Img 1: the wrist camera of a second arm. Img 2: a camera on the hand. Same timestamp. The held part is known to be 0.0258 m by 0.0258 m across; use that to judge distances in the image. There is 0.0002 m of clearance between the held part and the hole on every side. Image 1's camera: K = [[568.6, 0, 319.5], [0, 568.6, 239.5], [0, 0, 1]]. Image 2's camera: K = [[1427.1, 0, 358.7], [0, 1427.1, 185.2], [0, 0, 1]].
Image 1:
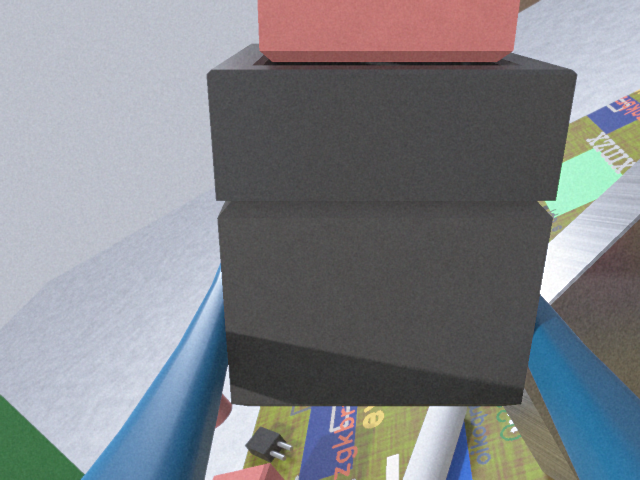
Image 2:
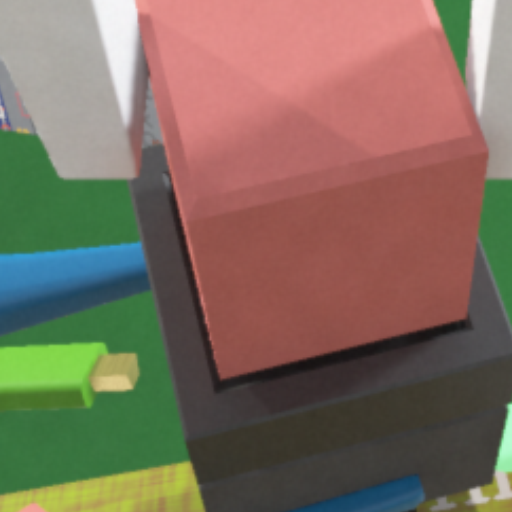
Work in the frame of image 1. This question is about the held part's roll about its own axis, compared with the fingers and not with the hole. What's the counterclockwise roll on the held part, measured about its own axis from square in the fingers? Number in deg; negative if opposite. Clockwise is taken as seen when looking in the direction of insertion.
15.3
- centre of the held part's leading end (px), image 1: (374, 52)
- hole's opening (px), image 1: (375, 53)
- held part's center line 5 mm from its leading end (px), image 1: (376, 8)
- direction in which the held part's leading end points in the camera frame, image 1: [0.00, 0.92, 0.39]
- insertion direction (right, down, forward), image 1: [0.00, 0.92, 0.39]
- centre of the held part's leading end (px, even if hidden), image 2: (313, 246)
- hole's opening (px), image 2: (313, 248)
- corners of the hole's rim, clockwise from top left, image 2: (168, 174), (397, 122), (467, 326), (219, 388)
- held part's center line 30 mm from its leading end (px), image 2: (303, 83)
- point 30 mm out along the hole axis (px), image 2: (303, 85)
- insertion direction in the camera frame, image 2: [0.00, 0.52, 0.86]
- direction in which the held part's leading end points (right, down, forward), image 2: [0.00, 0.52, 0.86]
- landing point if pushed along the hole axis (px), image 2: (313, 247)
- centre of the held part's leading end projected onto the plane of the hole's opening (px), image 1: (374, 53)

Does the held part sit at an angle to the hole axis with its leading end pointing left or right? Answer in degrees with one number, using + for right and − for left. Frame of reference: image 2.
0.2
